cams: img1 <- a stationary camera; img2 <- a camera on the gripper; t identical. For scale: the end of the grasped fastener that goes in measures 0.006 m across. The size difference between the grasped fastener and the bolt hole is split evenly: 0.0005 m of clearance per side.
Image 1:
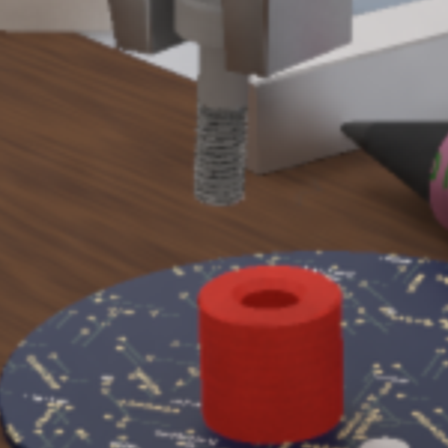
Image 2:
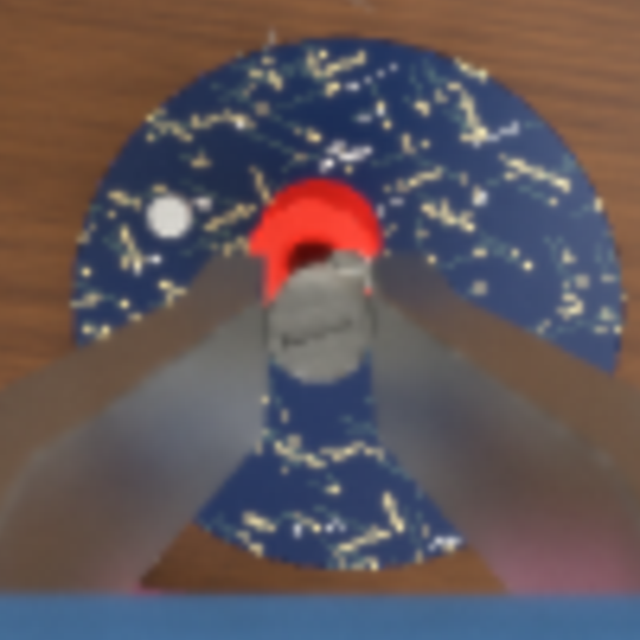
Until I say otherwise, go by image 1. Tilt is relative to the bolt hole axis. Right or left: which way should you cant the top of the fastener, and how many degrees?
Left, 4 degrees
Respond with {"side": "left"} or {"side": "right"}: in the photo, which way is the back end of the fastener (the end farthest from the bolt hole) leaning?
{"side": "right"}
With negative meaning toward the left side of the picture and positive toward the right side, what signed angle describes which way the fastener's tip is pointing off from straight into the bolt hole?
-4°
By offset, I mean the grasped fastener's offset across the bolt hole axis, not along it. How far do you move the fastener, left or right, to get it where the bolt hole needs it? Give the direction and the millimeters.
5.5 mm right
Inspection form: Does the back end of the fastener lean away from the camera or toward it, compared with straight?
The back end leans 4° toward the camera.
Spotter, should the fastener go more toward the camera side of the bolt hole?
Yes
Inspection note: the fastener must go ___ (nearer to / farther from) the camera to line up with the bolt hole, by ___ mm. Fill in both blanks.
Nearer to, 1.8 mm
